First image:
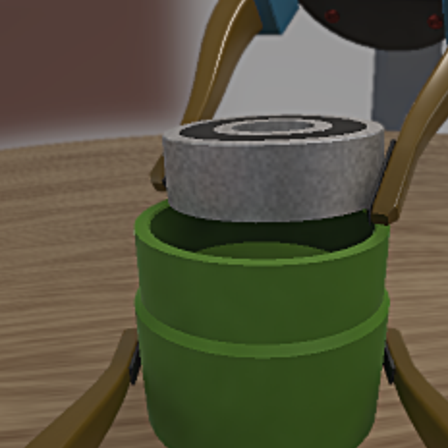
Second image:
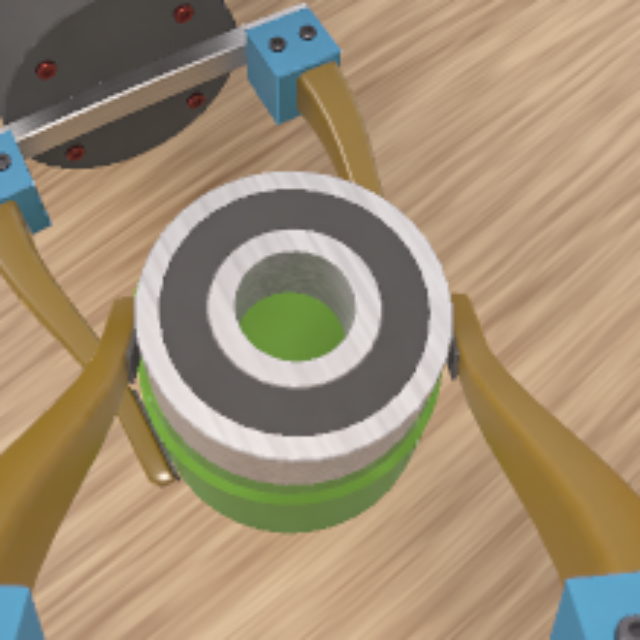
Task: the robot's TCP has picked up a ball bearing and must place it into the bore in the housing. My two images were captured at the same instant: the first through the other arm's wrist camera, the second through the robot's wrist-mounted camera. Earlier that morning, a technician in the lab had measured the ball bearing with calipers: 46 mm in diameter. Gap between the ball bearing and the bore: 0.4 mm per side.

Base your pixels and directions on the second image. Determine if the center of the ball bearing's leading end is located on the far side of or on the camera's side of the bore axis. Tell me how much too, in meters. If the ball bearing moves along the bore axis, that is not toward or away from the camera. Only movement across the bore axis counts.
camera's side, 0.0063 m
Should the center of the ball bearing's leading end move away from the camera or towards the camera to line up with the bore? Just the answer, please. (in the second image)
away
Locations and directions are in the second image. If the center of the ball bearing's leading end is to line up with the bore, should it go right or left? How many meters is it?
left, 0.0001 m
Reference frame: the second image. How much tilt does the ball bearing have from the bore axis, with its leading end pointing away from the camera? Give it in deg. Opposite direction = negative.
0
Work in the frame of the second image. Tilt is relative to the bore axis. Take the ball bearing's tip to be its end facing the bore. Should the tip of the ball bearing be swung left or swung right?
It should be swung right.
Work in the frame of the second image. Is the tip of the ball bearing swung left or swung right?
It's swung left.
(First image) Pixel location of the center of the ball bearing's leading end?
(275,191)
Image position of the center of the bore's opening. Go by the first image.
(262,216)
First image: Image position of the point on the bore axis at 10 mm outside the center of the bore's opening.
(262,170)
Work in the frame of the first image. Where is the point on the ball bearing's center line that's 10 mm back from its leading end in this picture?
(273,145)
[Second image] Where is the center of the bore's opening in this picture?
(289,316)
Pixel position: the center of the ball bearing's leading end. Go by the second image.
(290,342)
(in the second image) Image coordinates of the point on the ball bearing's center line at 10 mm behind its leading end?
(293,316)
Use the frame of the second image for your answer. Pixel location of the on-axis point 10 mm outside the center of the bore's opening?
(289,289)
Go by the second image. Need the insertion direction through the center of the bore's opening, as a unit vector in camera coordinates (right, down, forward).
[-0.02, 0.44, 0.90]
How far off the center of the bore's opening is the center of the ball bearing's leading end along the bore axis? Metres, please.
0.0040 m
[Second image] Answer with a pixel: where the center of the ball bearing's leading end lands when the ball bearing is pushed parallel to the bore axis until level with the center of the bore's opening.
(290,351)
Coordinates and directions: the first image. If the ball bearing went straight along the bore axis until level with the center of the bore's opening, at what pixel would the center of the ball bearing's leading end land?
(275,209)
